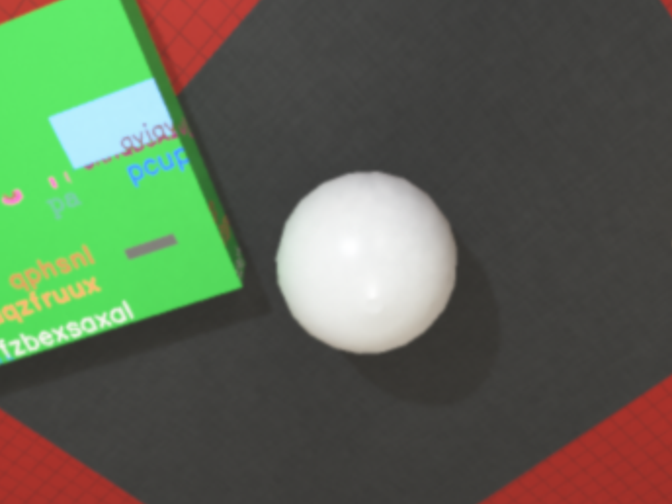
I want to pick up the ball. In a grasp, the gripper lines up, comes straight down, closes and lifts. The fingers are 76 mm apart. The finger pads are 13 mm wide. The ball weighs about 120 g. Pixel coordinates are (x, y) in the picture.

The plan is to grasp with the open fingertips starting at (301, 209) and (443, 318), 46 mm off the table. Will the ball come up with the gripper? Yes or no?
Yes
